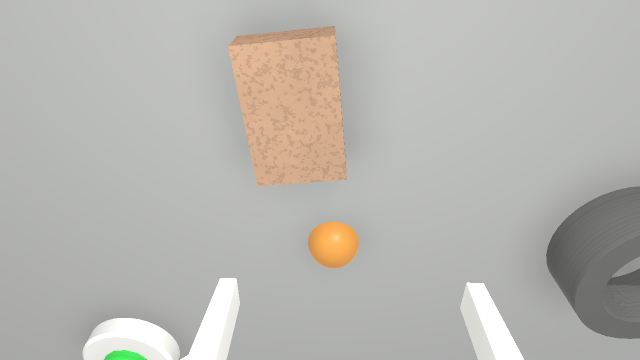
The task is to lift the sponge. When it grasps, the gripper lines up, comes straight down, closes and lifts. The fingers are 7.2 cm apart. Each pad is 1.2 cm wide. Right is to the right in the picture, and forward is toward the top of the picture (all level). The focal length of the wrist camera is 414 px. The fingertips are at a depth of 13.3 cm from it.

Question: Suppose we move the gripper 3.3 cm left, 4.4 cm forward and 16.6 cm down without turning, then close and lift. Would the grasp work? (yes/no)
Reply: yes

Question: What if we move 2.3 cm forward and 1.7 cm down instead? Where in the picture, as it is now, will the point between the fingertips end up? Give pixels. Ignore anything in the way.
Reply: (350, 205)

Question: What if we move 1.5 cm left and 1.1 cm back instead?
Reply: (303, 317)

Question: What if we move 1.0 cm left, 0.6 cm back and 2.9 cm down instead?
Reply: (320, 248)

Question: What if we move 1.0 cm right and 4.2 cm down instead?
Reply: (371, 216)
